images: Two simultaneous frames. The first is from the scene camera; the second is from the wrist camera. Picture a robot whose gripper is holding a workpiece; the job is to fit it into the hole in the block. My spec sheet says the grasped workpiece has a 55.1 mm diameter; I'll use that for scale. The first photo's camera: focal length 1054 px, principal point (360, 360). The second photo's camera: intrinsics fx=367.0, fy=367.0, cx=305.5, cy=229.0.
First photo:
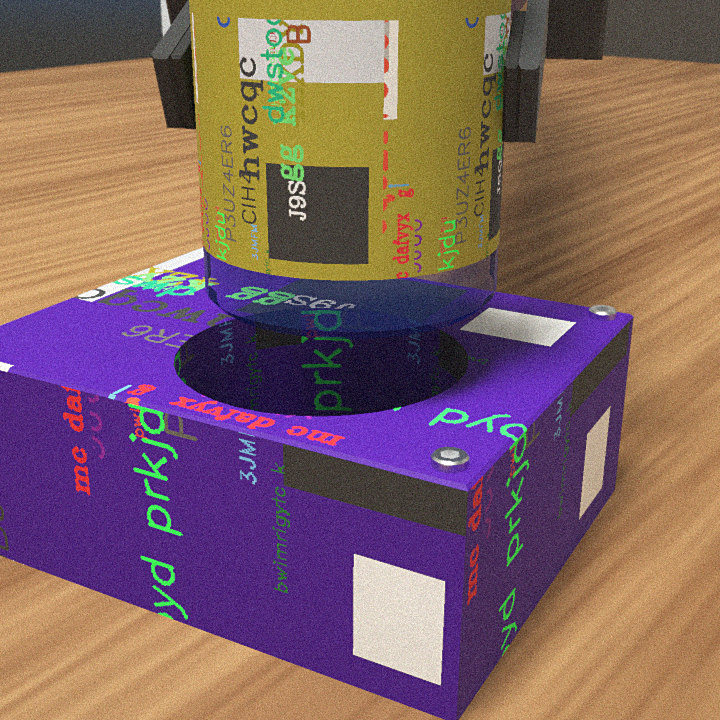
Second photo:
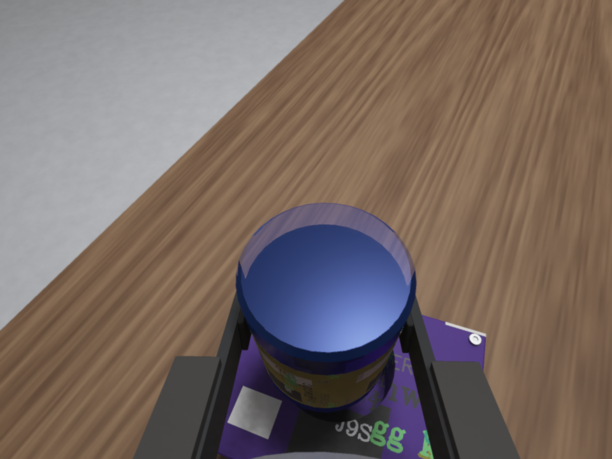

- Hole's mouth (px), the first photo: (321, 355)
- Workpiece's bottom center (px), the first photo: (351, 292)
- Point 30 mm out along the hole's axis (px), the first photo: (320, 205)
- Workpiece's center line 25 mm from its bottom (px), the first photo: (350, 161)
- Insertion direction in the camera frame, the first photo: [-0.01, 0.93, 0.37]
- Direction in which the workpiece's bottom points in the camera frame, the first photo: [0.00, 0.93, 0.37]
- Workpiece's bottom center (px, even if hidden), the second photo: (323, 347)
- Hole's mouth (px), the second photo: (335, 356)
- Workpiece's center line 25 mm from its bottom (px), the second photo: (324, 327)
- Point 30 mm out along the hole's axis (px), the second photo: (337, 335)
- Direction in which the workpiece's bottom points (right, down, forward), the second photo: [0.03, 0.59, 0.81]
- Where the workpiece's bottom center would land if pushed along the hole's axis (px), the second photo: (323, 356)
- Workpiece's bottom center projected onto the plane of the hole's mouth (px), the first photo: (350, 357)
